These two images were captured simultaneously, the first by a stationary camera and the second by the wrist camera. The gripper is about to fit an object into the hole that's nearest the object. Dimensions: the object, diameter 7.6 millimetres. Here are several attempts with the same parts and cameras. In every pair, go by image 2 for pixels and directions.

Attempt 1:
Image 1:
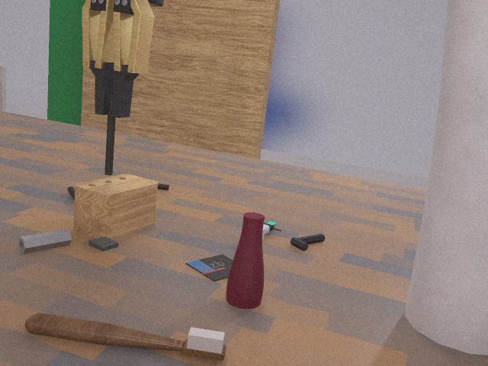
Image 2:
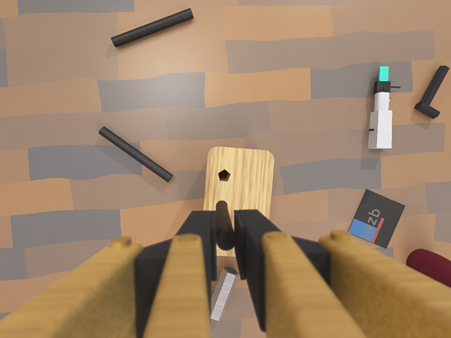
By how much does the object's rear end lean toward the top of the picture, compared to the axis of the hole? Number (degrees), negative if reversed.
0
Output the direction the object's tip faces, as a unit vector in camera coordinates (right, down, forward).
[-0.04, -0.04, 1.00]

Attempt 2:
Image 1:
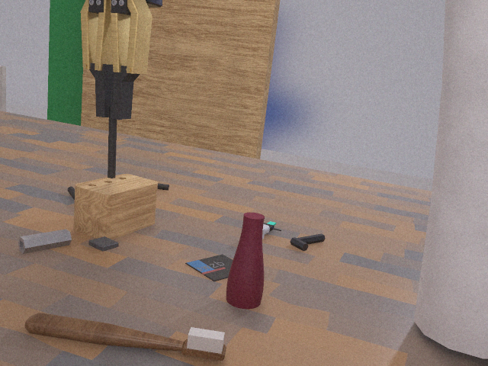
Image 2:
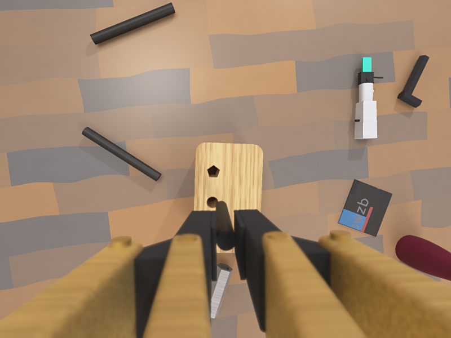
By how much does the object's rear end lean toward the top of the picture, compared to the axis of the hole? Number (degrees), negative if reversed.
0
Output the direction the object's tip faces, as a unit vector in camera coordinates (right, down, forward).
[-0.04, -0.04, 1.00]
